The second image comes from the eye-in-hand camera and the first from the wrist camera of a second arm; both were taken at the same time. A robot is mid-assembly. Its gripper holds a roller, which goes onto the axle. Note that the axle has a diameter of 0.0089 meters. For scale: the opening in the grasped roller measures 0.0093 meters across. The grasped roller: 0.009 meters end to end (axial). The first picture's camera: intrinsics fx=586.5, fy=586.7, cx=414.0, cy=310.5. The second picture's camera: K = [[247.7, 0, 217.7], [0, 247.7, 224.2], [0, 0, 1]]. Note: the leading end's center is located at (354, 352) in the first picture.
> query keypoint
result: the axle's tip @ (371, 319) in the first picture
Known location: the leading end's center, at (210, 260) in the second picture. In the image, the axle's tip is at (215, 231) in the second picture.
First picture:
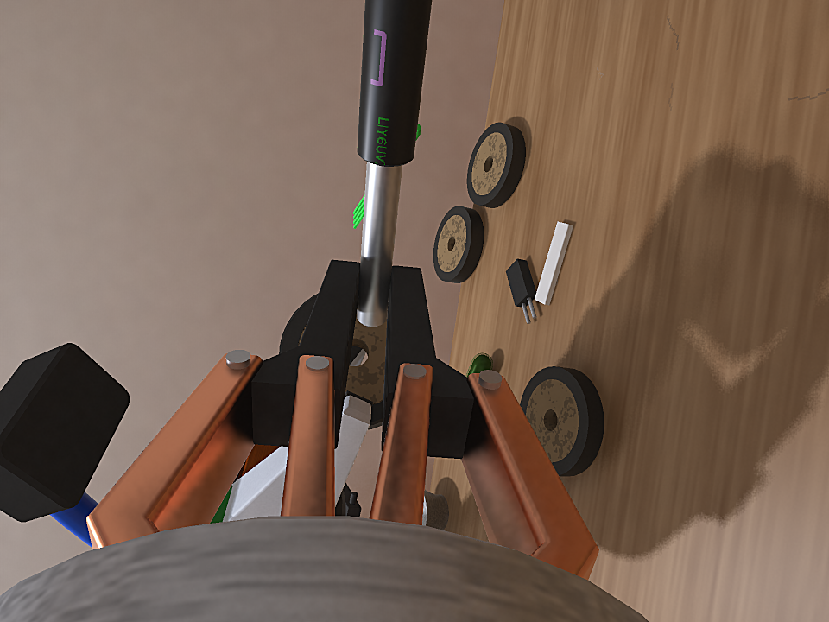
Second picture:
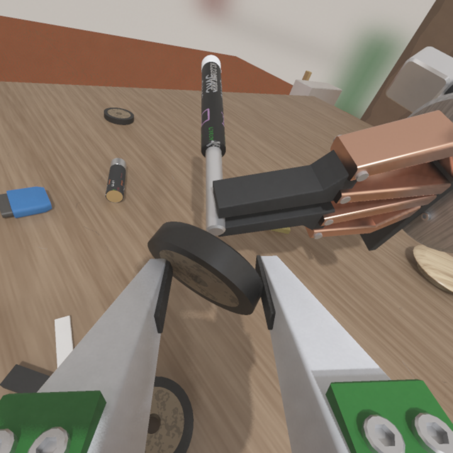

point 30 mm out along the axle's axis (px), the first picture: (365, 390)
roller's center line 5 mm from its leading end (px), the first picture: (354, 356)
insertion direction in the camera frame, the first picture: [0.11, -0.79, -0.60]
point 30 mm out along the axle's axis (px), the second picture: (217, 299)
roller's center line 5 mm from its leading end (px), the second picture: (203, 270)
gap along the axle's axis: 15.8 mm
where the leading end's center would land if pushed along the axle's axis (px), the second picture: (209, 226)
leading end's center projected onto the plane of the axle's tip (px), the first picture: (356, 313)
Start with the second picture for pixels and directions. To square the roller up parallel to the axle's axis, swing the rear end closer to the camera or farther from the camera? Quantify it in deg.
0 deg
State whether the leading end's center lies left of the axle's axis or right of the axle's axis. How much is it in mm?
2.5 mm left
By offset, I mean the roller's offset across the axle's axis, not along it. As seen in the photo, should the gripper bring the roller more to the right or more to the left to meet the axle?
It should bring it more to the right.
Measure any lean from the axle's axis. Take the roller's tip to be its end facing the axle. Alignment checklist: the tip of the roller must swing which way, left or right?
left
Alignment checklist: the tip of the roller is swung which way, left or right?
right
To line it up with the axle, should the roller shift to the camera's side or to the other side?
the other side
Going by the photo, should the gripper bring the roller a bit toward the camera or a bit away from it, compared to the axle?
A bit away from the camera, 4.6 mm.
